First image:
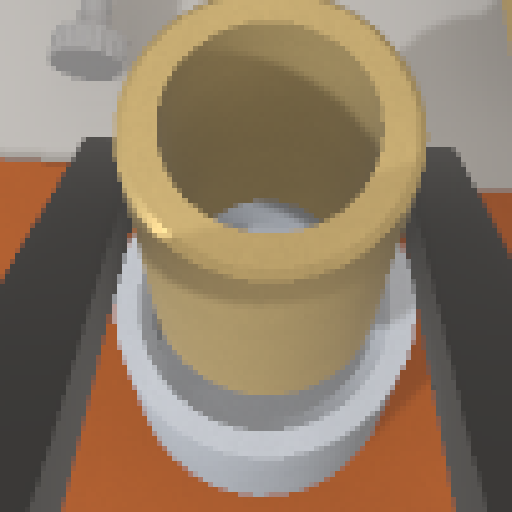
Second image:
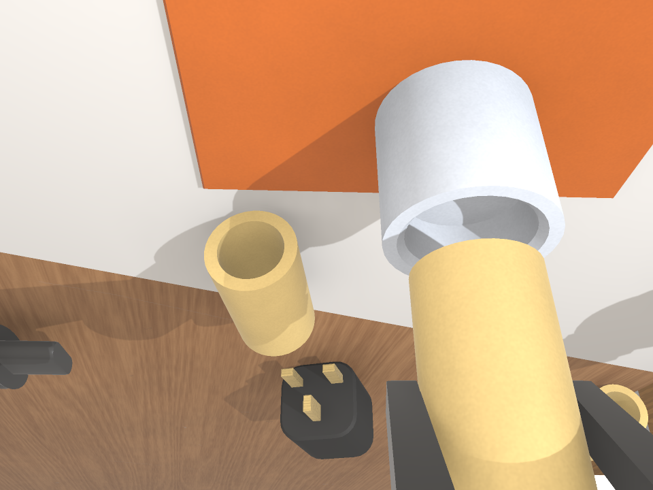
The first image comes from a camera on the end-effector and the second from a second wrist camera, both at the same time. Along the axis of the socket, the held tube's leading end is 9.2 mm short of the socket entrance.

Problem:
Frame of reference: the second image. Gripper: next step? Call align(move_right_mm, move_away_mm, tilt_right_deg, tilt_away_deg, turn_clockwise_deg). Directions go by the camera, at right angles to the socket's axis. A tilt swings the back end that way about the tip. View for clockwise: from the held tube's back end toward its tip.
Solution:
align(0.3, -0.4, 0, 0, 0)
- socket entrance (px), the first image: [264, 300]
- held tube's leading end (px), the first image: [266, 279]
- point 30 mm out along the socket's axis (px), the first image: [266, 235]
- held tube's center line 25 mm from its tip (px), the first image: [267, 220]
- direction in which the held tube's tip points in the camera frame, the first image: [0.00, 0.47, 0.88]
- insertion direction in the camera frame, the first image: [0.00, 0.47, 0.88]
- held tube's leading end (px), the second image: [475, 274]
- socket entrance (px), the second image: [471, 240]
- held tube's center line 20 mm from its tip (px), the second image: [488, 354]
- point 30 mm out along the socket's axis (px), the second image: [489, 357]
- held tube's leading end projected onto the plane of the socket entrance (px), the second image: [470, 241]
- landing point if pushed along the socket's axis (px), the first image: [265, 296]

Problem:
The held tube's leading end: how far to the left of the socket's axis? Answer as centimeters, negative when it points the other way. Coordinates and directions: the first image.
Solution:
0.0
